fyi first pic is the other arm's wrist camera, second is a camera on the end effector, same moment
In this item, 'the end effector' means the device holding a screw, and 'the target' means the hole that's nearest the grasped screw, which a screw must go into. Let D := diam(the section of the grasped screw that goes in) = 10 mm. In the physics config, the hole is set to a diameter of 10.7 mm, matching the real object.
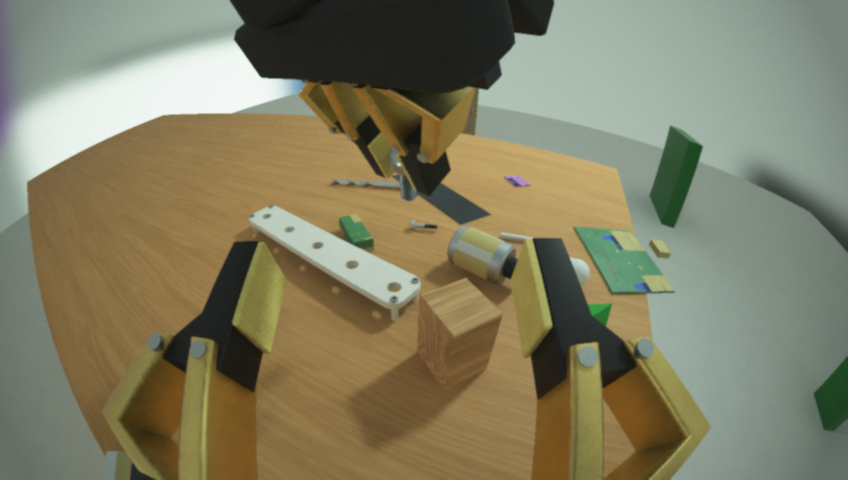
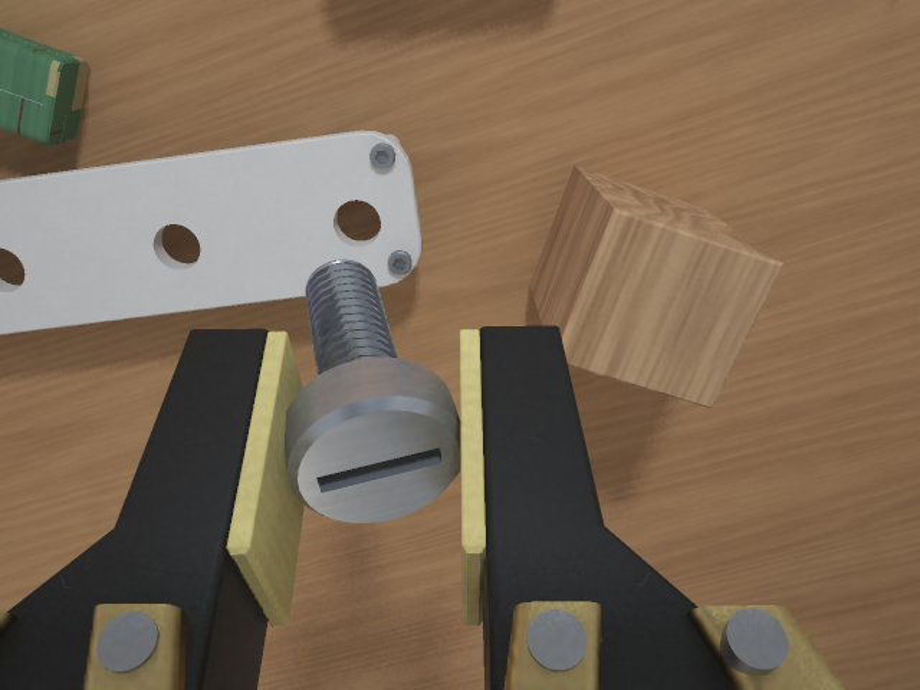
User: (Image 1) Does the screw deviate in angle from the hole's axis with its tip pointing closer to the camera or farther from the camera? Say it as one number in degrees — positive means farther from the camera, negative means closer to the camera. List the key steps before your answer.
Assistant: Tip at [409, 195]
10 mm back along its center line: [408, 183]
If it were straight, that would be at [409, 179]
The difference has a component of 2.7 px closer to the camera
At about 0.71 px/mm, that's 2.7 / 0.71 = 3.8 mm
Its rear end leans asin(3.8 / 10) = 22° that way, so its tip points farther from the camera
So: 22
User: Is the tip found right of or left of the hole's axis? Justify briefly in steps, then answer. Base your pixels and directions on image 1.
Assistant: Tip at [409, 195], hole at [394, 287]
Gap along the axis ≈ 70.9 mm
Pushed straight in, it lands at [408, 286]
Its miss has a component of 13.9 px right
Scale that way ≈ 1.42 px/mm
Offset = 13.9 / 1.42 = 9.8 mm
So: Right
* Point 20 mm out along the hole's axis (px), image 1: [393, 264]
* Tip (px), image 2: [340, 288]
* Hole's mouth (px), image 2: [357, 223]
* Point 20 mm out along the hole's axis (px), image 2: [345, 246]
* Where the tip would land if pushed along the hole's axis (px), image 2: [385, 191]
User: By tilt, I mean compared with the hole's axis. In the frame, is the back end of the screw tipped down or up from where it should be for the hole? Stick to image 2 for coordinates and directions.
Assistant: down
